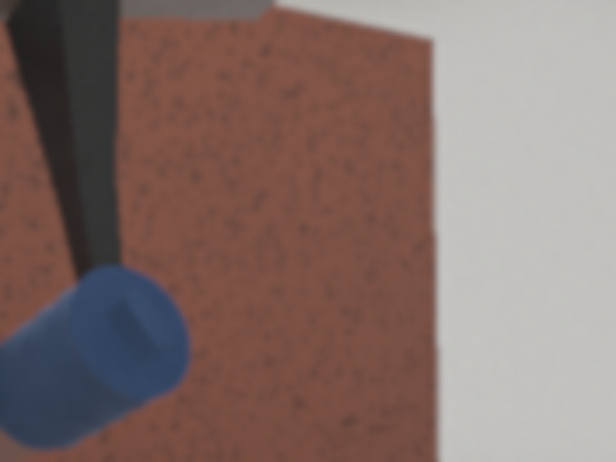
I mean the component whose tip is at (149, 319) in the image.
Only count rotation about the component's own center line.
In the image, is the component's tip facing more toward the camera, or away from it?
toward

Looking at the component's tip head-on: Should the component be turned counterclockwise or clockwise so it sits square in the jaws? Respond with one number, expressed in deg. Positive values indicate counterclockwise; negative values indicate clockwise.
-27

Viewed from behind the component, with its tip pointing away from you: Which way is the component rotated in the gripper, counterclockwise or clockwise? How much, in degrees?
27° clockwise

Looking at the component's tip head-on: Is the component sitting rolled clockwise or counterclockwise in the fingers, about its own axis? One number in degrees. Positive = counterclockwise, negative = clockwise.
27

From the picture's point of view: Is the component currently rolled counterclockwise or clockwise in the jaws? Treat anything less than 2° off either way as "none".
counterclockwise
